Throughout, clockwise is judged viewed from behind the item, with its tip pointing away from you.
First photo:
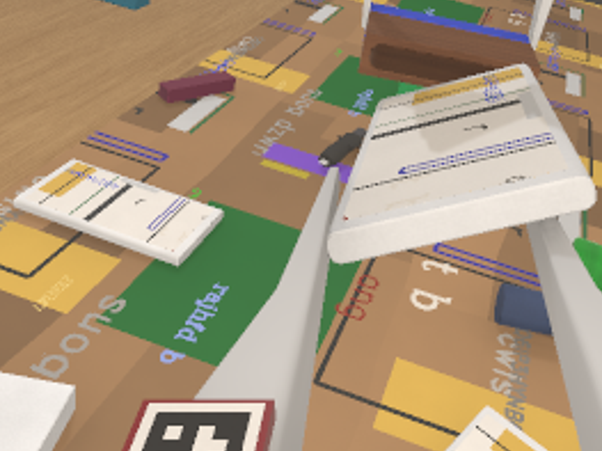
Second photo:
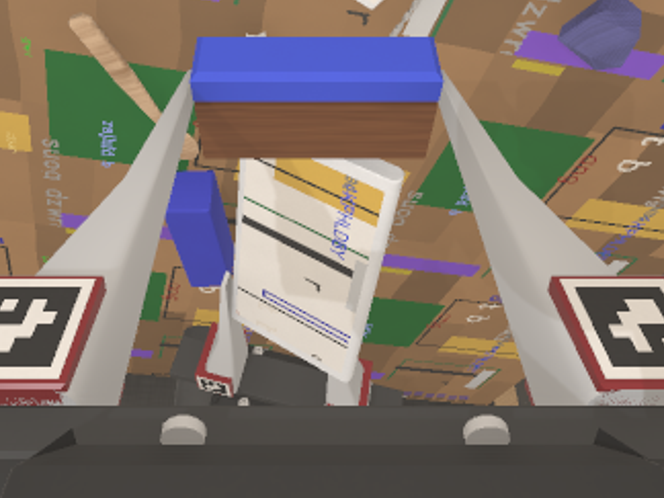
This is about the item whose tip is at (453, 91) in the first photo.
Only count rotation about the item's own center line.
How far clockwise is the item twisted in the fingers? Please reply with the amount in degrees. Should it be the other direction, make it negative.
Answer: -15
